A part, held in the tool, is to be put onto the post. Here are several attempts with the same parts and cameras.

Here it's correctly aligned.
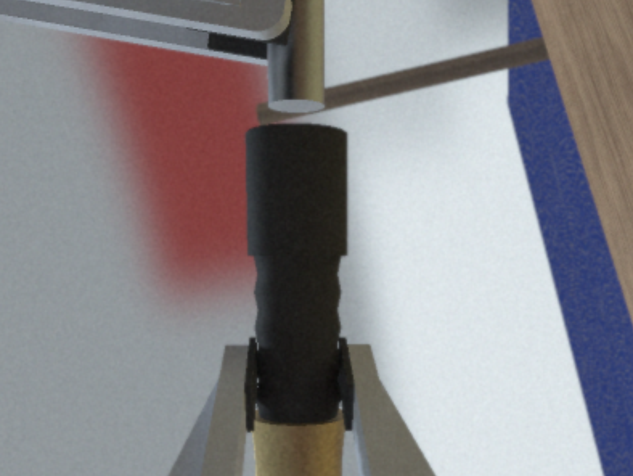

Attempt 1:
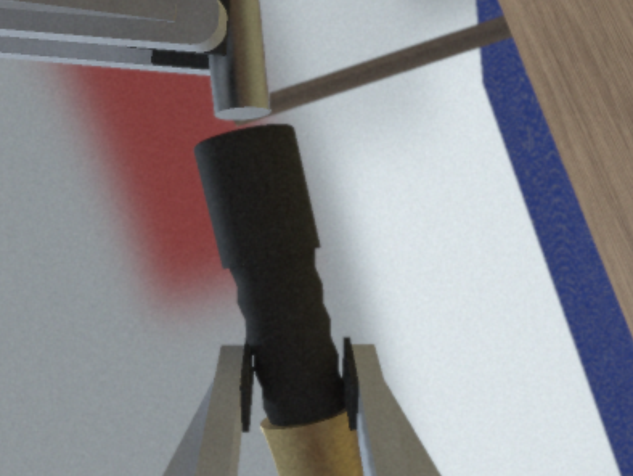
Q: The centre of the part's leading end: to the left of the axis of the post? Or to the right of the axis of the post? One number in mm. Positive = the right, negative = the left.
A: -0.3
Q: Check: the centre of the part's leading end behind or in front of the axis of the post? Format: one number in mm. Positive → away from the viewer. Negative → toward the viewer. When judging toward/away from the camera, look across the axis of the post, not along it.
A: -2.9
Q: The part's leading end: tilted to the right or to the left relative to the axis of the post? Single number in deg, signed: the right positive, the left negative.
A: -8
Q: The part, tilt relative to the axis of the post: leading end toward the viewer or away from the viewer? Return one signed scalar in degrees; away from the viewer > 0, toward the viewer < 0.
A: 0
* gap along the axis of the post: 5.1 mm

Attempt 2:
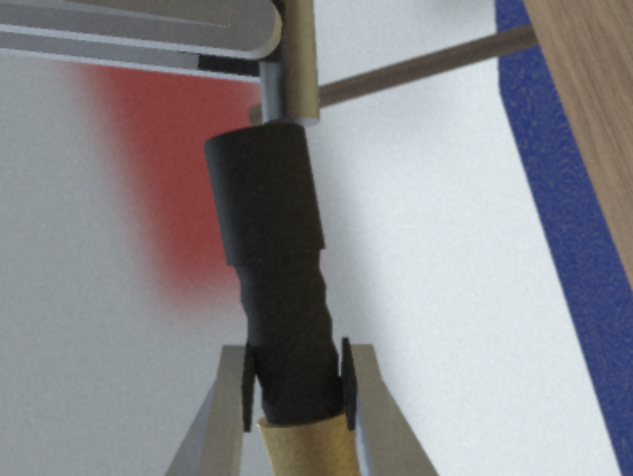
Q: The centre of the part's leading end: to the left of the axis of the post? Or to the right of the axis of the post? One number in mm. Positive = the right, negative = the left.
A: -7.4
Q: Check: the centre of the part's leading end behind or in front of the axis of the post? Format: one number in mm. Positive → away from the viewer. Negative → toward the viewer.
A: 3.0
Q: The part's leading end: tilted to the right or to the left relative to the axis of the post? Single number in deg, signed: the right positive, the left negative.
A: -7
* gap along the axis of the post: 1.5 mm
